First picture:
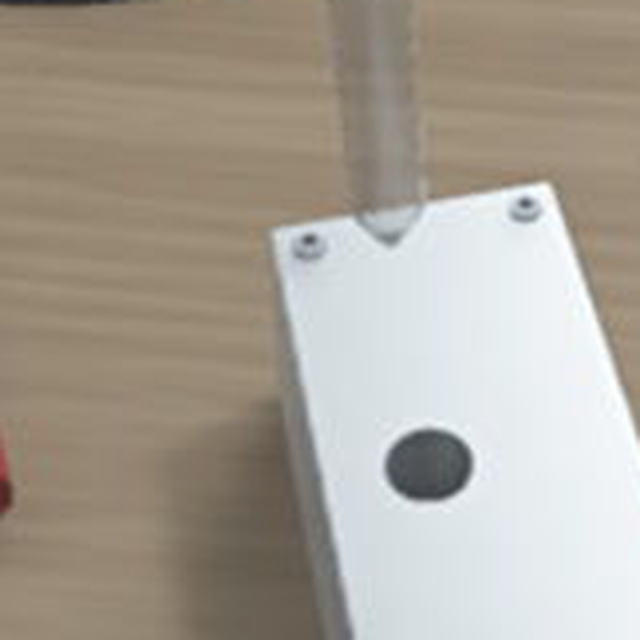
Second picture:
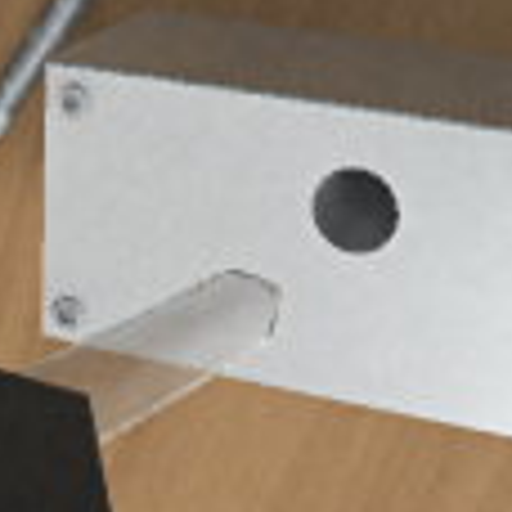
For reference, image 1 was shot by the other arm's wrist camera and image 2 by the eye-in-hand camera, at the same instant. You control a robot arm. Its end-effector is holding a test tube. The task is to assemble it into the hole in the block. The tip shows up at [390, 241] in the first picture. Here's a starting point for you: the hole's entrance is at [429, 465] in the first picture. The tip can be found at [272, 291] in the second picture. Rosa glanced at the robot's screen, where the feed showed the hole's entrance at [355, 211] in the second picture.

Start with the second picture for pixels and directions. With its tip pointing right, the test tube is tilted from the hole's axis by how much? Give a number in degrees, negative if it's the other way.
+8

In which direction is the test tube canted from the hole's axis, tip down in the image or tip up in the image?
down

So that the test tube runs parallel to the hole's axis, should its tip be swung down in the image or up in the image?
up

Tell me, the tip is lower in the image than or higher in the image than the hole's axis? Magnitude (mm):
higher, 4.8 mm

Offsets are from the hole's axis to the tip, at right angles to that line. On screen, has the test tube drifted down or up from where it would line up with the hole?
Up

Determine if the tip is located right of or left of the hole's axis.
right

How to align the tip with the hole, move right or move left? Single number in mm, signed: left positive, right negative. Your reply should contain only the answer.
+2.5
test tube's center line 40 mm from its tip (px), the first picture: [373, 47]
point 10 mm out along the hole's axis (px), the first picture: [429, 418]
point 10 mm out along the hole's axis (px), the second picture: [334, 233]
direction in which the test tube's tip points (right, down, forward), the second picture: [0.64, -0.16, 0.75]
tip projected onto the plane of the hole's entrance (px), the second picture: [374, 182]
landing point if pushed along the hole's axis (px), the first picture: [393, 457]
